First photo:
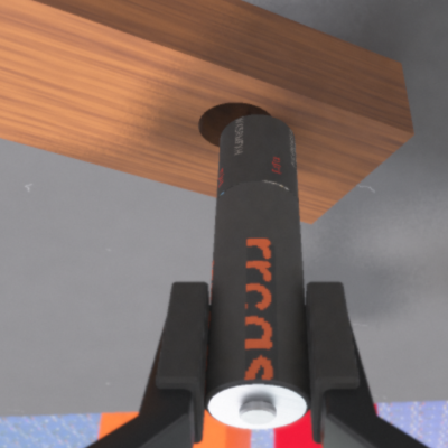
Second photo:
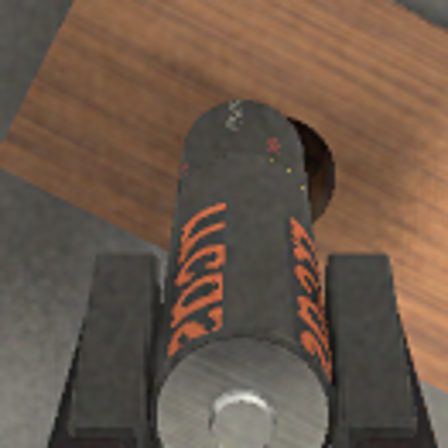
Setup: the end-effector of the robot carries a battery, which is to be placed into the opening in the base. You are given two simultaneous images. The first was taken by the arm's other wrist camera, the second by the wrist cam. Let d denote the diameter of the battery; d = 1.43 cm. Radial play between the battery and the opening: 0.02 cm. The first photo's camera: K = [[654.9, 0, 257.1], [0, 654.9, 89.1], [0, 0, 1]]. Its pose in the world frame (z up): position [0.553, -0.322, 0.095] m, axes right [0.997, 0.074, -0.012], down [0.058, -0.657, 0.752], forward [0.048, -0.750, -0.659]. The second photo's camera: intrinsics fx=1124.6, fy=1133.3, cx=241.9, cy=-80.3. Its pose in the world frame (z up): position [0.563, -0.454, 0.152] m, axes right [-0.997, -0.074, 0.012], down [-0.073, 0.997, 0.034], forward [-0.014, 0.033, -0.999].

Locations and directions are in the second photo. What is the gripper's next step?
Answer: Swing the battery's rear end 8 degrees up in the image, pivoting on its tip. Shift the battery 3.9 mm right and 2.7 mm down in the image. Then guide it straight in.
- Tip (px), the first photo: [257, 140]
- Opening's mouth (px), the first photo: [237, 127]
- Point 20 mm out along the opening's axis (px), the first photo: [233, 221]
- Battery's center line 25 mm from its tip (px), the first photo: [257, 250]
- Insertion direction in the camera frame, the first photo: [0.01, -0.75, 0.66]
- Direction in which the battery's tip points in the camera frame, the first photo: [0.00, -0.65, 0.76]
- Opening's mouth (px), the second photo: [274, 176]
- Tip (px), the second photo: [242, 156]
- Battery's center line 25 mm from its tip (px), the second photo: [242, 257]
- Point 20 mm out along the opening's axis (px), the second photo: [282, 228]
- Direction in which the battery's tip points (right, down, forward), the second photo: [0.00, -0.18, 0.98]
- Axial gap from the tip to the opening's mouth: 1.1 mm
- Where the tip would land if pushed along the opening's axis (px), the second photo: [242, 154]
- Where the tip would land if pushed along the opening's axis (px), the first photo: [257, 136]
